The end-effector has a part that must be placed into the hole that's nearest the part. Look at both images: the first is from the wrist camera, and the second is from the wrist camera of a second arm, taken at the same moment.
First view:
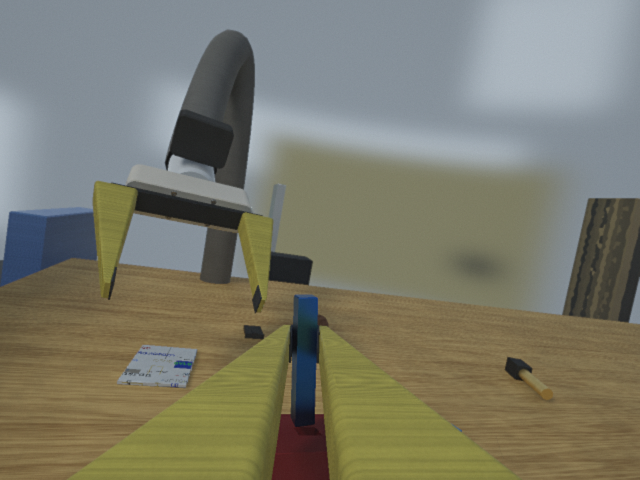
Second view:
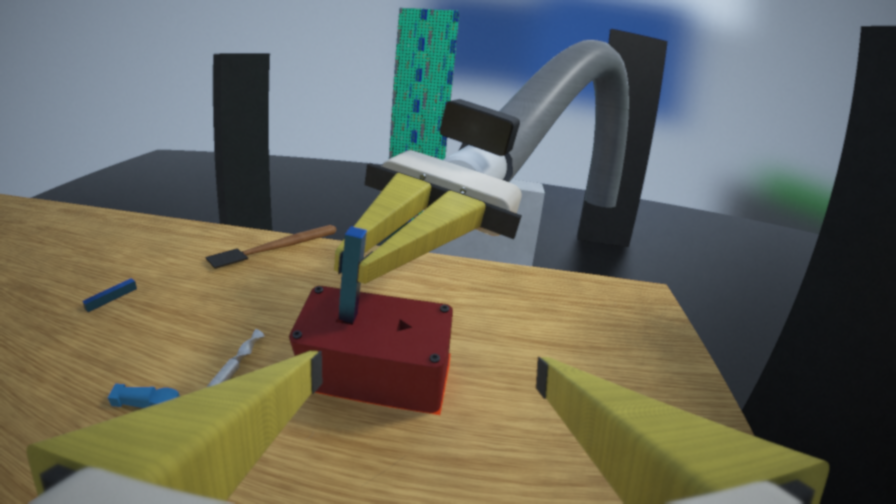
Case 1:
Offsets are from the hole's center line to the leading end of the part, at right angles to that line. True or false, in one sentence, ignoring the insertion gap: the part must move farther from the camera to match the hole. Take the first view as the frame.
False, it must not move farther from the camera.
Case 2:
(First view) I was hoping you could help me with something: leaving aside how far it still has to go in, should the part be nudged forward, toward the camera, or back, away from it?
forward
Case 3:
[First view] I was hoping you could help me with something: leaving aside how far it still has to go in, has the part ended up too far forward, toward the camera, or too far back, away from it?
back
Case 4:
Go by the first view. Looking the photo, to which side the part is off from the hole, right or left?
Left
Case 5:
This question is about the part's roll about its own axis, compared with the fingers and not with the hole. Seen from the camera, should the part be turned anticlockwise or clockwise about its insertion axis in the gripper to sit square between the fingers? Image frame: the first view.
Clockwise
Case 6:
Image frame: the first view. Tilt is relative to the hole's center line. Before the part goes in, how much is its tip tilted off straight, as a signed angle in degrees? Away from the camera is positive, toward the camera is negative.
+11°
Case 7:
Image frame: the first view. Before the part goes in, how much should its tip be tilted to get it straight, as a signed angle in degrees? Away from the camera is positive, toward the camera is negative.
-11°
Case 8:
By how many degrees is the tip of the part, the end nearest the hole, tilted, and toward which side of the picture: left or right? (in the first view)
4° to the right
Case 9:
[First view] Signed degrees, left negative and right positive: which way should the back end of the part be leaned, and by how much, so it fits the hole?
+4°
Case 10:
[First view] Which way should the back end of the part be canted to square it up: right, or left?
It should be canted right.
